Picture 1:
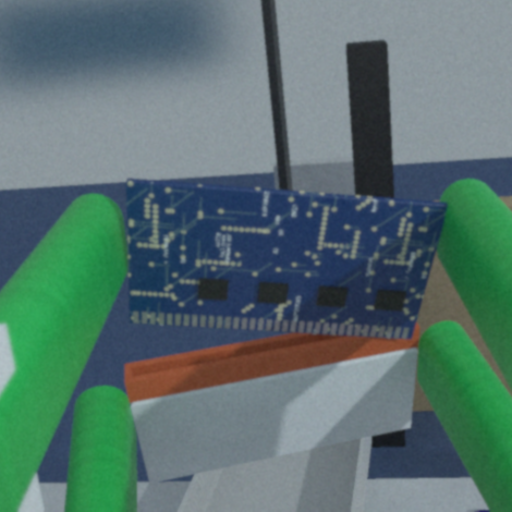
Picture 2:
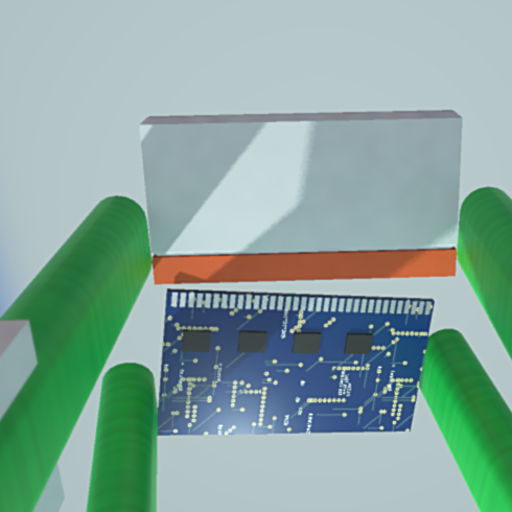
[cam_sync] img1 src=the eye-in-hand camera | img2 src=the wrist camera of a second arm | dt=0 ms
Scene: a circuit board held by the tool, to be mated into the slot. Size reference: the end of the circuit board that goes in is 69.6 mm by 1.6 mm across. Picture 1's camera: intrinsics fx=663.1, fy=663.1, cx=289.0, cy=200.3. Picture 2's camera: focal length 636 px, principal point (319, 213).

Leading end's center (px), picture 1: (272, 329)
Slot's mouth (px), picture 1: (275, 345)
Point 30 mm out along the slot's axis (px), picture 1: (268, 249)
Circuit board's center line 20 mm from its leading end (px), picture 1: (281, 265)
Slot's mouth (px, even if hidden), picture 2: (305, 275)
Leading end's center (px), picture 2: (307, 294)
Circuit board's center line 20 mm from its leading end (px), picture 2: (297, 365)
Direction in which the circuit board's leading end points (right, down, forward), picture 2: [0.13, -0.96, -0.25]
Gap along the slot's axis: 5.2 mm
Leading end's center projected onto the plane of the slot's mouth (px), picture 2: (306, 275)
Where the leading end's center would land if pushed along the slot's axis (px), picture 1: (274, 345)

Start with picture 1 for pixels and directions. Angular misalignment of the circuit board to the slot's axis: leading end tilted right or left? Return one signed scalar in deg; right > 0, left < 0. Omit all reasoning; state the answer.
-8.4

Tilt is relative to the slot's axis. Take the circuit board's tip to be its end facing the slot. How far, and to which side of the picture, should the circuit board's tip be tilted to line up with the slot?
8.4° to the right

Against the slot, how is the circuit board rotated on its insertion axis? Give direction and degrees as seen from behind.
Clockwise 10.6°

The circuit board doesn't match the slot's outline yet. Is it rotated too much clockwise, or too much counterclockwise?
It's rotated too much clockwise.
